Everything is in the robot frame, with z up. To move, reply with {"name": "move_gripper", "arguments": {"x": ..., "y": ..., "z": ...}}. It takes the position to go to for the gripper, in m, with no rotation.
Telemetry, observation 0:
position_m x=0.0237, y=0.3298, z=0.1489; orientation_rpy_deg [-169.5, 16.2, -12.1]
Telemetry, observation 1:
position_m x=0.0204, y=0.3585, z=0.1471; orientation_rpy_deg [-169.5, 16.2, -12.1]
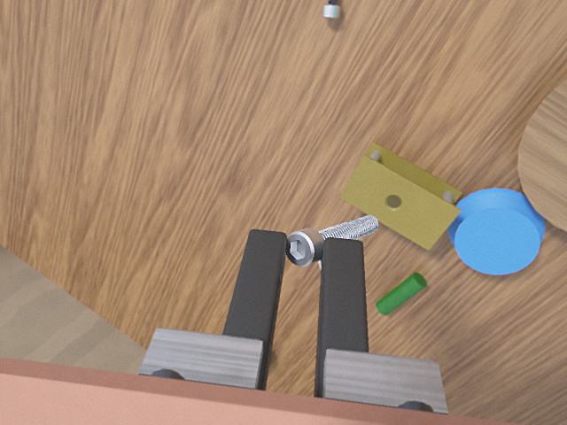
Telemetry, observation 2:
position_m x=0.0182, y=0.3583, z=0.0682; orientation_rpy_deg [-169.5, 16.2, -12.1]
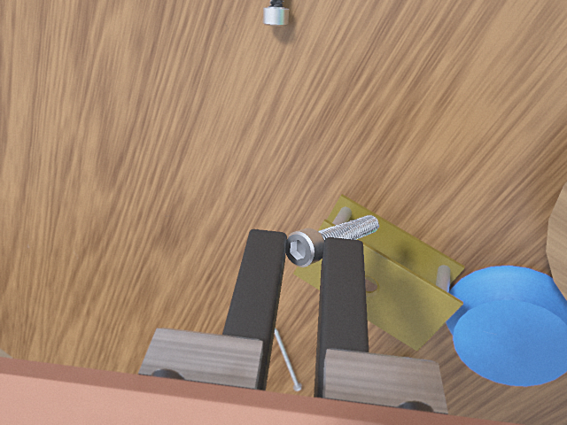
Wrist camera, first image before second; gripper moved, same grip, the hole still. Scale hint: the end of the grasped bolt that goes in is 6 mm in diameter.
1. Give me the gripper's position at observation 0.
x=0.0237, y=0.3298, z=0.1489
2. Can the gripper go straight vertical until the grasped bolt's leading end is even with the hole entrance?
{"name": "move_gripper", "arguments": {"x": 0.0182, "y": 0.3583, "z": 0.0579}}
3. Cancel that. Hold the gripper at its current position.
{"name": "move_gripper", "arguments": {"x": 0.0182, "y": 0.3583, "z": 0.0682}}
